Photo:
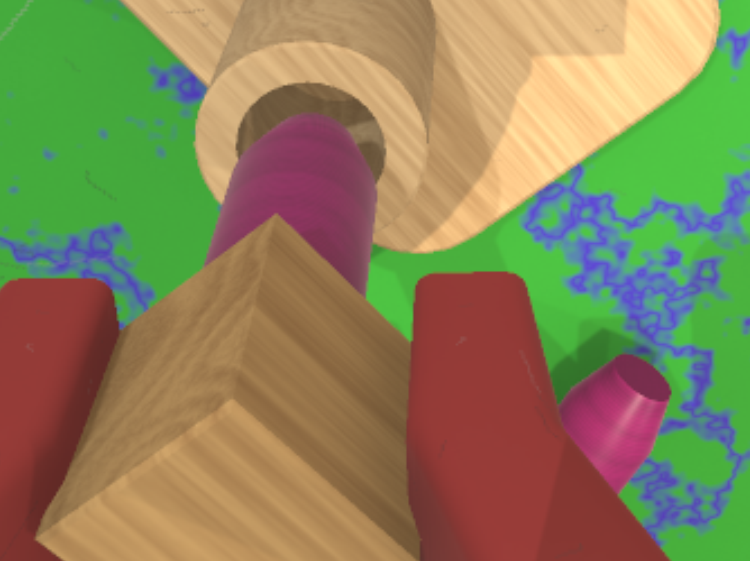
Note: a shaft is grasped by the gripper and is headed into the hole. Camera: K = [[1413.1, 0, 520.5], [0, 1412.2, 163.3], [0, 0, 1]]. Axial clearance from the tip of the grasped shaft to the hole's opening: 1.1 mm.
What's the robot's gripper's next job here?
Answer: It's lined up and straight, so guide it straight in.

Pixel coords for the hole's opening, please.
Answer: (311, 150)

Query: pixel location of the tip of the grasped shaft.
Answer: (312, 153)

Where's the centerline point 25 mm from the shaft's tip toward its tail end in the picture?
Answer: (284, 283)

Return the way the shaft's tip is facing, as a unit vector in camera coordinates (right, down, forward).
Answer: [-0.03, -0.47, 0.88]

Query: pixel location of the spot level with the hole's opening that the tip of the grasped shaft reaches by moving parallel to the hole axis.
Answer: (313, 148)
